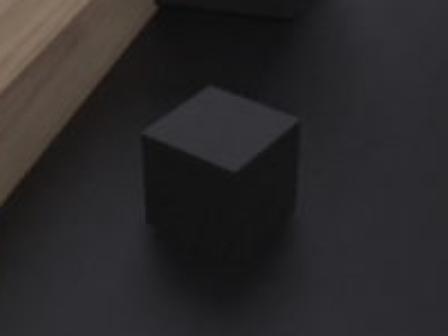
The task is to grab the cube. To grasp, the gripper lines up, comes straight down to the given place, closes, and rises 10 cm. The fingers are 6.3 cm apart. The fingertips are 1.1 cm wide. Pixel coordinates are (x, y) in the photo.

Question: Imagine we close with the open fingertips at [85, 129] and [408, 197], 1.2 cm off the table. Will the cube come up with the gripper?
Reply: Yes
